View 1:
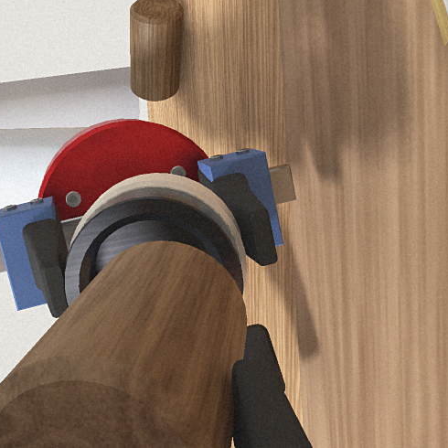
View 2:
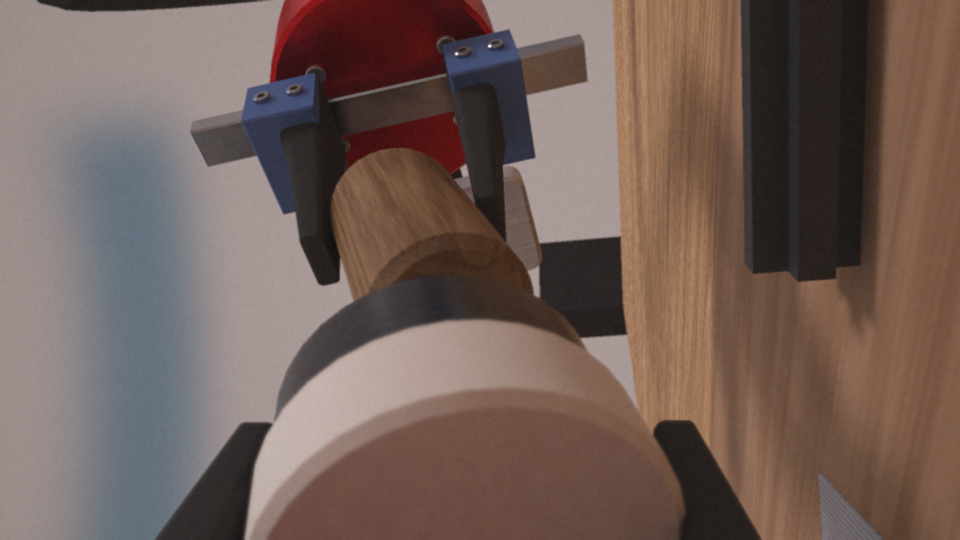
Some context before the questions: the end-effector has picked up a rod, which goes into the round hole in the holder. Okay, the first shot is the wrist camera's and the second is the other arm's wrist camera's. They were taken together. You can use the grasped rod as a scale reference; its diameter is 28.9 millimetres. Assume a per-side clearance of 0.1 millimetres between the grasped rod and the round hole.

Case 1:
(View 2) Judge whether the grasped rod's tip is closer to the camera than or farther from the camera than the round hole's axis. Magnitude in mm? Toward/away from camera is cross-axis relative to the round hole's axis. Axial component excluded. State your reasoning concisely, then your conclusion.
View 2: leading end at (454, 320), round hole at (440, 416)
View 1: leading end at (167, 314), round hole at (151, 285)
Let g be the gap along the axis, d the offset away from view 2's camera, and s the offset to the right in view 2
s ≈ 5.1 mm
In view 2 it looks 14.4 mm out along the axis: 0.61 g - 0.79 d + 0.03 s = 14.4
In view 1 it looks 4.4 mm out along the axis: 0.32 g - 0.91 d - 0.27 s = 4.4
Solving: g = 27.8 mm, d = 3.4 mm
=> farther, 3.4 mm

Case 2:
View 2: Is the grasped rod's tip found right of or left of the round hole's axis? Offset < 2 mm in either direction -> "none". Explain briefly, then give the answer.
Leading end at (454, 320), round hole at (440, 416)
Gap along the axis ≈ 27.1 mm
Pushed straight in, it lands at (484, 424)
Its miss has a component of 40.3 px right
Scale that way ≈ 7.87 px/mm
Offset = 40.3 / 7.87 = 5.1 mm
=> right

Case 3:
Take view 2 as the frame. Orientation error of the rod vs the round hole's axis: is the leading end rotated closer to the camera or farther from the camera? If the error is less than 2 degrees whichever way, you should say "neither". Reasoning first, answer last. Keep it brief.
Leading end at (454, 320)
50 mm back along its center line: (397, 214)
If it were straight, that would be at (421, 207)
The difference has a component of 1.3 px farther from the camera
At about 4.25 px/mm, that's 1.3 / 4.25 = 0.3 mm
Its tail end leans asin(0.3 / 50) = 0° that way
=> neither
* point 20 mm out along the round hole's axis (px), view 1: (144, 317)
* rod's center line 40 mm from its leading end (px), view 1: (116, 423)
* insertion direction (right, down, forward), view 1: [0.12, -0.19, 0.97]
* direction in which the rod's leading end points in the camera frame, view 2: [0.29, 0.40, -0.87]
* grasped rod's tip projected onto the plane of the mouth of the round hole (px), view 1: (174, 271)
